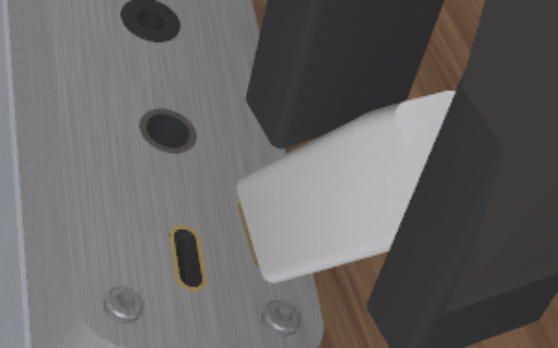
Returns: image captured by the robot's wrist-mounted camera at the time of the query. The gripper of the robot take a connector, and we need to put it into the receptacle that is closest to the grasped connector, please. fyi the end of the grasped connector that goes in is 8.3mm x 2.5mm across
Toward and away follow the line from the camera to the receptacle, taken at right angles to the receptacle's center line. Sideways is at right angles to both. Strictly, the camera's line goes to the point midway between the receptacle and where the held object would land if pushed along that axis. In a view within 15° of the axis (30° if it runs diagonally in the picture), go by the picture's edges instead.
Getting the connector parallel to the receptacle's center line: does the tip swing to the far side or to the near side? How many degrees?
near side, 26.8 deg
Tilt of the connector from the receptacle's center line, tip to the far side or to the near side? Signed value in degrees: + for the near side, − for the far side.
-26.8
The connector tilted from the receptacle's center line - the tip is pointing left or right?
left
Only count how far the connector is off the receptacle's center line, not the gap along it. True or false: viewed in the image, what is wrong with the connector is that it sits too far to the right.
True
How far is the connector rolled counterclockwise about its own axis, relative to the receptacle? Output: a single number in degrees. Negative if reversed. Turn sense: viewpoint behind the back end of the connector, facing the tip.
18.9
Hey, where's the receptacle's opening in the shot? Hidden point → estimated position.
[187, 257]
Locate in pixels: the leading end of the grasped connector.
[255, 233]
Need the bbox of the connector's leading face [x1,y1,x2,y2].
[237, 198, 272, 268]
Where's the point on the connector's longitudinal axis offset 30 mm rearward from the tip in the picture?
[367, 189]
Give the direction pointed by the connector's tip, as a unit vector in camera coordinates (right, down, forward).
[-0.18, 0.16, 0.97]
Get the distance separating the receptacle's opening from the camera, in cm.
17.4 cm
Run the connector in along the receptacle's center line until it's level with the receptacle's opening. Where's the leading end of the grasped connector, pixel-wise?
[232, 273]
